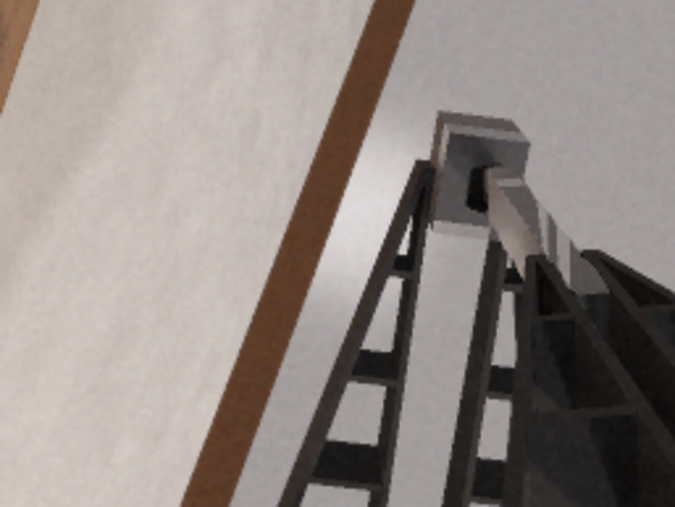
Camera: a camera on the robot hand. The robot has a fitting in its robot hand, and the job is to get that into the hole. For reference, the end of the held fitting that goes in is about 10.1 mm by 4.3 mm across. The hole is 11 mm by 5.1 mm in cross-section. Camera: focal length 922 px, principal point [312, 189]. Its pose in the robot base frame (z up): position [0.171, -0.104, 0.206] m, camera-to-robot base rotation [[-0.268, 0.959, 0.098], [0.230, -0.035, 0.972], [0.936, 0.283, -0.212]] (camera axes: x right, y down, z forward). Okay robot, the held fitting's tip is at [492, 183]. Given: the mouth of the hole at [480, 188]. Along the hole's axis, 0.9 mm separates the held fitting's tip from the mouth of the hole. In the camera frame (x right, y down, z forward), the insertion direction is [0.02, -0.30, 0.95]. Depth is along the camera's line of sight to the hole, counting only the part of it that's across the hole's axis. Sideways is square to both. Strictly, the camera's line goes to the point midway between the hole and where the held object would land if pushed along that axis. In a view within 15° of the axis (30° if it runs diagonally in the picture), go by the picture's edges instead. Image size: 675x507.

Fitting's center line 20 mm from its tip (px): [511, 211]
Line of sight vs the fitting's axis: 21 degrees
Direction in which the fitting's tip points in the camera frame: [-0.02, -0.30, 0.95]
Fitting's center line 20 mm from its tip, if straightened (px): [507, 210]
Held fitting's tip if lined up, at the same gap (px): [481, 189]
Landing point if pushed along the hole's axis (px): [491, 182]
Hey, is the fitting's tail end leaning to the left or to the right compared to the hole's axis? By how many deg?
Right, 2 degrees
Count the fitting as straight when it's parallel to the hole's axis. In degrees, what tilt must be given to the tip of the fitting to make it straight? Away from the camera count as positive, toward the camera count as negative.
+2°
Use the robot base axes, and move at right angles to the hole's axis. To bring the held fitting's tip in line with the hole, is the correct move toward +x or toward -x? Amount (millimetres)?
+x, 2 mm
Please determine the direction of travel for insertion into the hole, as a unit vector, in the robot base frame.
[-0.20, 0.94, -0.27]
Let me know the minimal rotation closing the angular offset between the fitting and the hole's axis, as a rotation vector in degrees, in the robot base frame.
[2, 1, 0]
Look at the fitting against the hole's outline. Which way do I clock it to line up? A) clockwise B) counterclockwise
A
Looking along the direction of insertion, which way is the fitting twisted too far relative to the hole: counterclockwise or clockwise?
counterclockwise
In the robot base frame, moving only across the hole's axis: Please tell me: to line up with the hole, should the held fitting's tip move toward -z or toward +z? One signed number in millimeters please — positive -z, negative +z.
2
